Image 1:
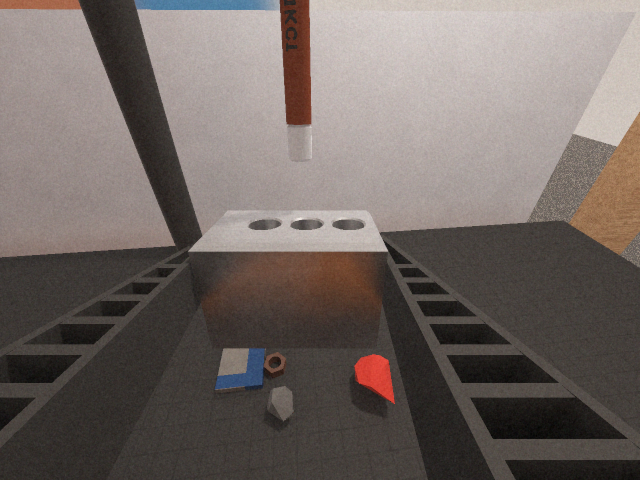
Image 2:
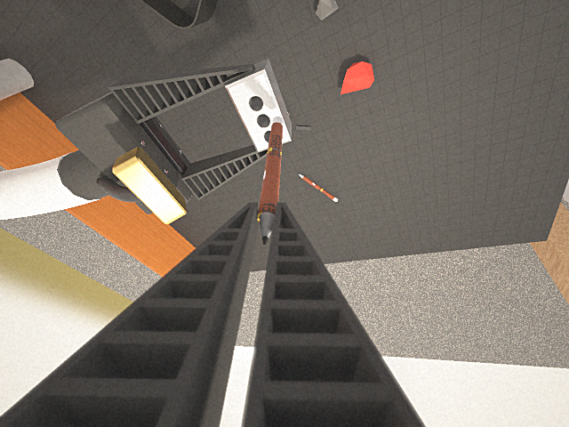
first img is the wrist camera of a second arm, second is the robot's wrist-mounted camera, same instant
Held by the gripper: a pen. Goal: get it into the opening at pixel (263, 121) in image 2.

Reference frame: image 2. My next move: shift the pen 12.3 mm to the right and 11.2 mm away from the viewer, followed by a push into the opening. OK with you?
Not yet. That move goes the wrong way. Move the pen 12.3 mm to the left and 11.2 mm away from the viewer. Then push it straight in.
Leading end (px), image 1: (300, 160)
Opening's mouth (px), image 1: (306, 223)
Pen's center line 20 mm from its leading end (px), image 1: (298, 104)
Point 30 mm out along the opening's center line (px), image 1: (304, 140)
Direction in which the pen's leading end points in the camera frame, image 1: [0.00, 0.90, 0.44]
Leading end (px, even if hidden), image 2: (277, 121)
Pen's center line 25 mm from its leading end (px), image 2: (276, 134)
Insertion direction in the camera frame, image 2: [0.02, -0.69, 0.72]
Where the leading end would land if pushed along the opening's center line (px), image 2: (278, 112)
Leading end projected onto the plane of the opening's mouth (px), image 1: (302, 209)
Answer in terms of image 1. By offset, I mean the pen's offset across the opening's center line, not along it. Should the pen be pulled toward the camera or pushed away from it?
pulled
